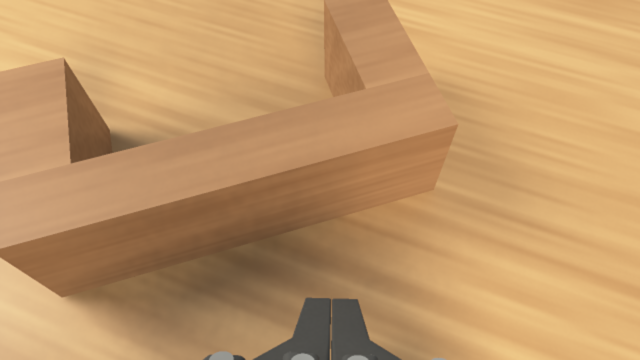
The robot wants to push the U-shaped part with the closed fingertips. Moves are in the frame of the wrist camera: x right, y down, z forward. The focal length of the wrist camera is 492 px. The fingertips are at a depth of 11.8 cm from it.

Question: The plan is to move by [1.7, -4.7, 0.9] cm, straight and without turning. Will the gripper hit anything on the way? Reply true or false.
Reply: true

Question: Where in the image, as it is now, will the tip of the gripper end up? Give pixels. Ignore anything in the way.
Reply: [397, 144]

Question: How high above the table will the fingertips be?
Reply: 2.9 cm
